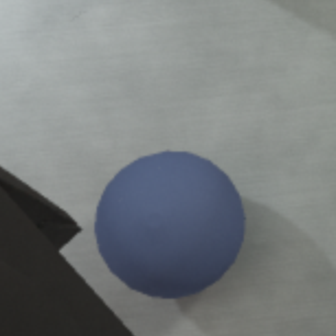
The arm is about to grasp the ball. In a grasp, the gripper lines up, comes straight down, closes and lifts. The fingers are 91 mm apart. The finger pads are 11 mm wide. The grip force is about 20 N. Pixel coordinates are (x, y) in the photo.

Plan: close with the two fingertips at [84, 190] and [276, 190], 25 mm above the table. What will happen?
It's held firmly, and lifts cleanly.
